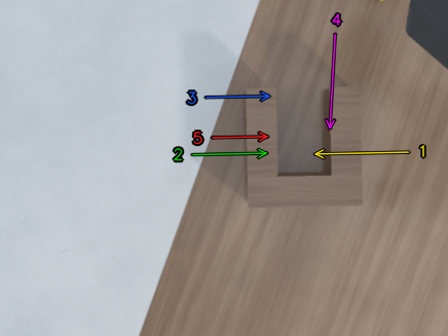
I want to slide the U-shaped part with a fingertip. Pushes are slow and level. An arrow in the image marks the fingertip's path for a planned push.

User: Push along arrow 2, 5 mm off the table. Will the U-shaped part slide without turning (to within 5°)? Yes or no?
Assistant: Yes
